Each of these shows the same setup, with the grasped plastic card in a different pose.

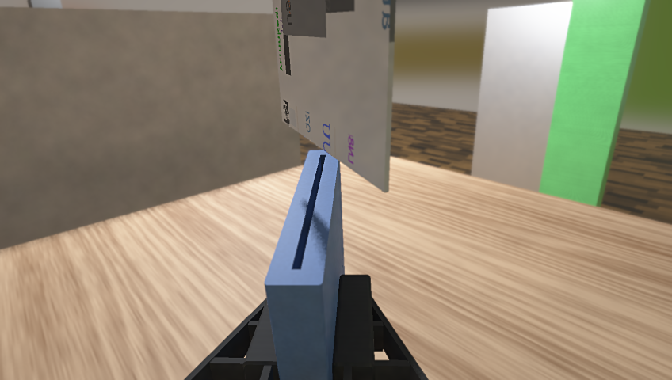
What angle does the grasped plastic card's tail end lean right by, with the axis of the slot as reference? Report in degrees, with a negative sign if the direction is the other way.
1
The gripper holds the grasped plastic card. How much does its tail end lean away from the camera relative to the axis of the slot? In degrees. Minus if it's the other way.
2
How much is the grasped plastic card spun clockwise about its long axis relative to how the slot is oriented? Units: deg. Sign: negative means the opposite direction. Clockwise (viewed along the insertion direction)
-28
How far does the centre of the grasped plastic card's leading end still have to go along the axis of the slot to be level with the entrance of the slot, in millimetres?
12.0 mm

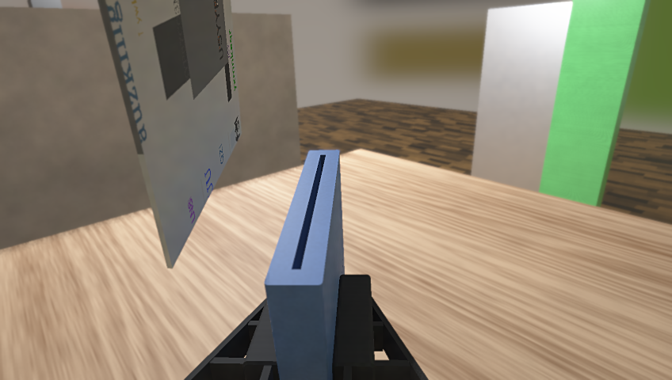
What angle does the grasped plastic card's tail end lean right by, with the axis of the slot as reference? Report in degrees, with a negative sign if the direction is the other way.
4
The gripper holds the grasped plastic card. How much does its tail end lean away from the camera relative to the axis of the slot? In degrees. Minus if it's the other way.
-9
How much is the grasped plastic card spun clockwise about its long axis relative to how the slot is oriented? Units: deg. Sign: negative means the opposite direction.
-2
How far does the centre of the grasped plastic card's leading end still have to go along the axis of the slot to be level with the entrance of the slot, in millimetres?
3.9 mm

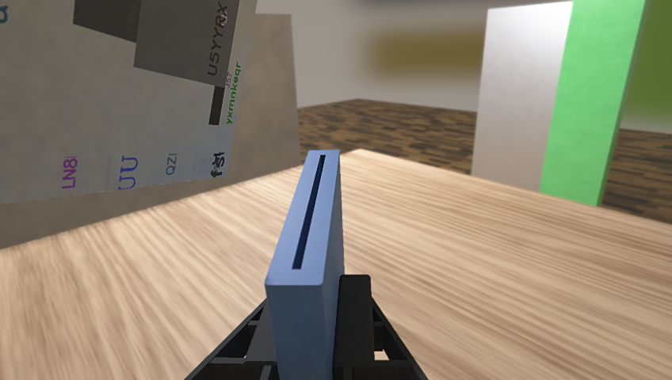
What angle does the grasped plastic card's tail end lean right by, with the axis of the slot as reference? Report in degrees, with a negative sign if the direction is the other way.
19
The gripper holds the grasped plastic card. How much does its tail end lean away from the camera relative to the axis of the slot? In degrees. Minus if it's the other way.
9
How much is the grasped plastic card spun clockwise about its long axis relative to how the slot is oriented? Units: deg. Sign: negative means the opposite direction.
19
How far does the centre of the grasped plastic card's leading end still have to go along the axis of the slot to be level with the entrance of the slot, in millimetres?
8.9 mm

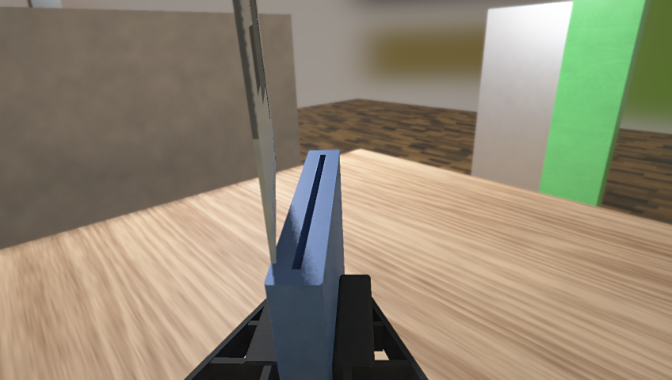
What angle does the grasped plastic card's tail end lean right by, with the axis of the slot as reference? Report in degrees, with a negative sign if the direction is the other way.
0
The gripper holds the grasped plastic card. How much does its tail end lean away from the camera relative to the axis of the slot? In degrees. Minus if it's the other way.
0
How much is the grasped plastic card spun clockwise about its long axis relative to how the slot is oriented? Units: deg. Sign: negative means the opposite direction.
-11
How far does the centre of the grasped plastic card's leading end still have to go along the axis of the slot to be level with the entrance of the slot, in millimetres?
0.2 mm

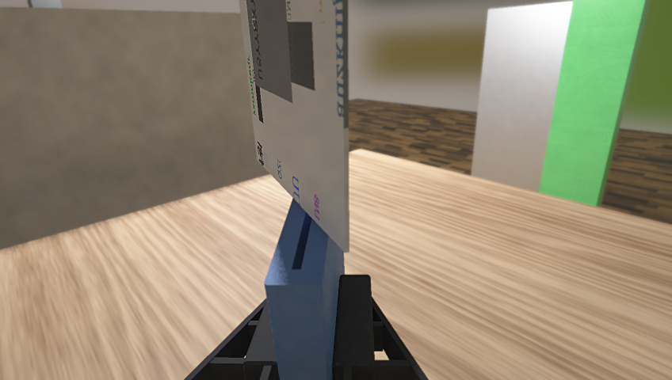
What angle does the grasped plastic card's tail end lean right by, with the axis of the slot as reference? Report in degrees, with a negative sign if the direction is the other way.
2
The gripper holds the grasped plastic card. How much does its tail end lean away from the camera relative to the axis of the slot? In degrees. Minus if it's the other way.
1
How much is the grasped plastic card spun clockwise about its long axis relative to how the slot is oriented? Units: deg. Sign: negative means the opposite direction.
-30
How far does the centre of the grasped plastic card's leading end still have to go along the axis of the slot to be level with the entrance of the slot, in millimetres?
0.3 mm
